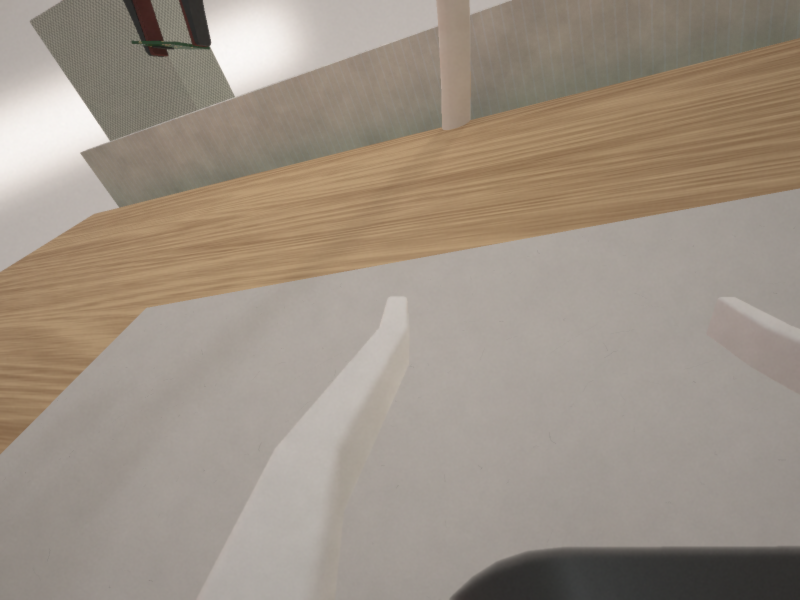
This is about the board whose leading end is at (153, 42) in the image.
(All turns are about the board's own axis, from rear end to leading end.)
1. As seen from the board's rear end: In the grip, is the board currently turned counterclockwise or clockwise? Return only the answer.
Counterclockwise

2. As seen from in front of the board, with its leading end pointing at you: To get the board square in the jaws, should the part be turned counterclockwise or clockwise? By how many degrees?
Counterclockwise, 11°
